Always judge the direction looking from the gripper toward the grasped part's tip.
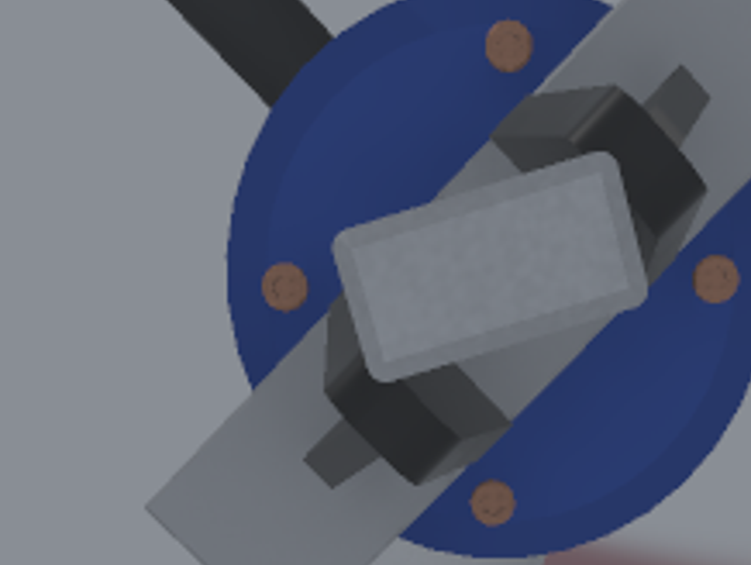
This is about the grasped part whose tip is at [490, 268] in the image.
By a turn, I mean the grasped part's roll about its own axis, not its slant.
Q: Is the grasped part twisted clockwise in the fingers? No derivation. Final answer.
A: No
